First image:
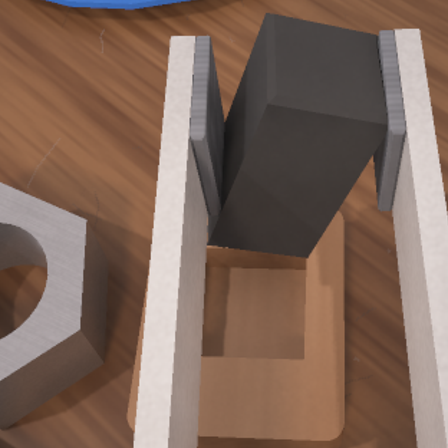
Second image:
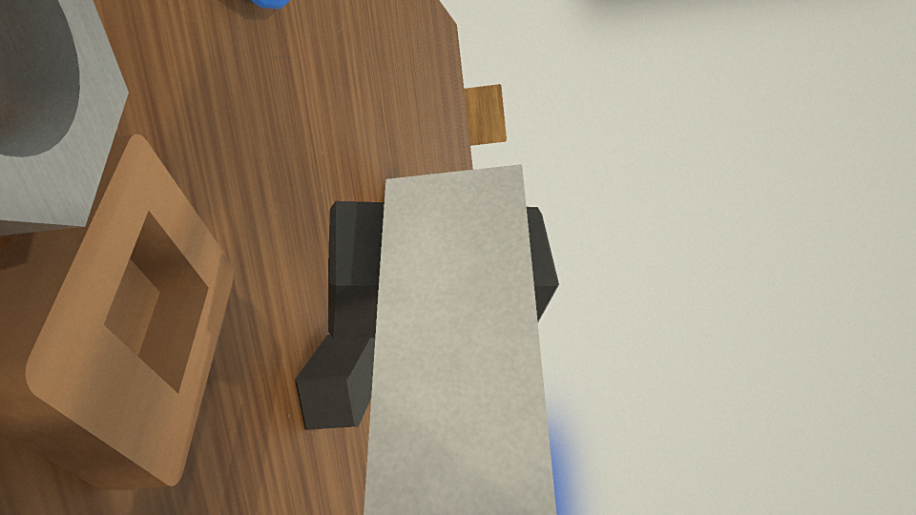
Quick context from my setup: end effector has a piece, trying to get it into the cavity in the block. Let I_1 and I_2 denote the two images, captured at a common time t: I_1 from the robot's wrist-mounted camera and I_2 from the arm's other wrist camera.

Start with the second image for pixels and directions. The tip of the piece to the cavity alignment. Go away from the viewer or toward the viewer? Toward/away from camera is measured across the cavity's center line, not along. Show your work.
The second image: leading end at (329, 271), cavity at (163, 303)
The first image: leading end at (256, 210), cavity at (248, 301)
Let g be the gap along the axis, d the offset away from the second image's camera, and s the offset downward in the second image
s ≈ -2.9 mm
In the second image it looks 26.0 mm out along the axis: 0.86 g + 0.52 d + 0.01 s = 26.0
In the first image it looks 4.0 mm across the axis (right is positive): 0.91 d + 0.41 s = 4.0
Solving: g = 26.8 mm, d = 5.7 mm
Final answer: Toward
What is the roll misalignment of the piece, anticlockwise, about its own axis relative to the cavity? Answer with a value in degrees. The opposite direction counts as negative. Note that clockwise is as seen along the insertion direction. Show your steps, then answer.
Across its leading end, its midline runs from (328, 309) to (329, 235)
Matched to the cavity, that would run from (329, 307) to (329, 237)
So it's rolled about 3° anticlockwise
Final answer: 3
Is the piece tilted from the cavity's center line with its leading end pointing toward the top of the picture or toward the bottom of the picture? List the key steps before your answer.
Leading end at (329, 271)
30 mm back along its center line: (498, 272)
If it were straight, that would be at (504, 254)
The difference has a component of 17.3 px toward the bottom of the picture
At about 5.77 px/mm, that's 17.3 / 5.77 = 3.0 mm
Its back end leans asin(3.0 / 30) = 6° that way, so its leading end points toward the top of the picture
Final answer: Up
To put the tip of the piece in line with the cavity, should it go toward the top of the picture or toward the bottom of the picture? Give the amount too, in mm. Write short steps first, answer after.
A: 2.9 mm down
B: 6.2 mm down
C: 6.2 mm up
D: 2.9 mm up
Leading end at (329, 271), cavity at (163, 303)
Gap along the axis ≈ 27.0 mm
Pushed straight in, it lands at (180, 285)
Its miss has a component of 16.8 px toward the top of the picture
Scale that way ≈ 5.83 px/mm
Offset = 16.8 / 5.83 = 2.9 mm
Final answer: A
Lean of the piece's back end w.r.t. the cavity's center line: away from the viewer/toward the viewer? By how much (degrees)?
19 deg away
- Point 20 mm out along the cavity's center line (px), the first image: (241, 258)
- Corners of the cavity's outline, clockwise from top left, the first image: (198, 247), (306, 250), (304, 359), (186, 355)
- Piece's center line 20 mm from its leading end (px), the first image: (290, 140)
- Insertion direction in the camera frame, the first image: [0.03, 0.57, 0.82]
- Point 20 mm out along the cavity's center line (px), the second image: (278, 293)
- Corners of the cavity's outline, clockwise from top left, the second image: (148, 210), (208, 287), (178, 393), (103, 324)
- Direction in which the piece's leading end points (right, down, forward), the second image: [-0.98, -0.01, -0.21]
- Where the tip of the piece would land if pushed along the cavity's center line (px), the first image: (264, 273)
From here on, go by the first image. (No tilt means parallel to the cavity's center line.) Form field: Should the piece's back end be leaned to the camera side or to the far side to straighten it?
The back end should be leaned 3° to the camera side.
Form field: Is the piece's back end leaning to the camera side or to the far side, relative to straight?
The back end leans 3° to the far side.
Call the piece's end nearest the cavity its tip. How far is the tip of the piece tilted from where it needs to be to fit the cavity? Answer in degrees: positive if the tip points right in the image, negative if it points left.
-19°
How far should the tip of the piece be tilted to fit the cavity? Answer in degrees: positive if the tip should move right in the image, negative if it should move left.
+19°
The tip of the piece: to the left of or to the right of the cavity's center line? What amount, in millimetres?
3.9 mm right
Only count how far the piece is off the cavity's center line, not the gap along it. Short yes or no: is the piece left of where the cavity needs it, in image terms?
No
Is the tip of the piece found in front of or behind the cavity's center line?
Behind
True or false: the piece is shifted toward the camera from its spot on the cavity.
False
